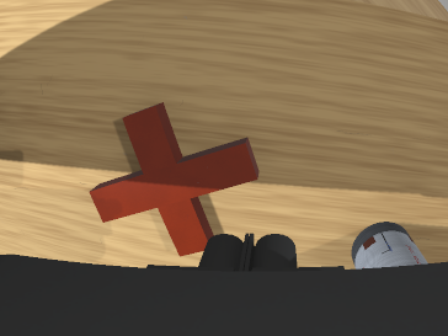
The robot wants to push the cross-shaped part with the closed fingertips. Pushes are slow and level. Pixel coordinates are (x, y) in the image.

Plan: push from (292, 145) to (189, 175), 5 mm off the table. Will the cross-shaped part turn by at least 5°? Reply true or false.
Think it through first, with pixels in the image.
In the image, it goes mostly left.
The center of mass is at (170, 182).
The push's line passes through the center of mass.
Pushing left, through the center of mass, slides it with almost no turn.
Answer: false
